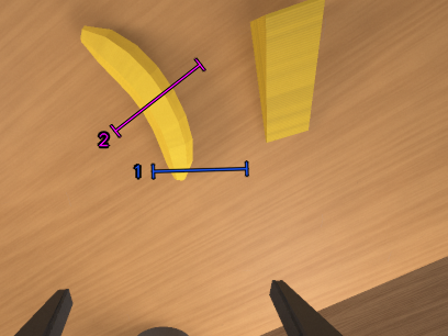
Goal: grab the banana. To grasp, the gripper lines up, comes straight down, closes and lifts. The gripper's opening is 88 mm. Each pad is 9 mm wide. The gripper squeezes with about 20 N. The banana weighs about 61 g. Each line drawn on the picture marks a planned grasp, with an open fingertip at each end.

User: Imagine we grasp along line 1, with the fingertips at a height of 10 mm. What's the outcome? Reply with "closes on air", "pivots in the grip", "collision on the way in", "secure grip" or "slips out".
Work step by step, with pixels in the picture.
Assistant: Open fingertips: [153, 171] and [246, 168]
Way in: clear.
The fingers overlap it by 9 mm from their tips.
They meet a corner or a slope.
That's too steep for friction to hold.
Answer: slips out
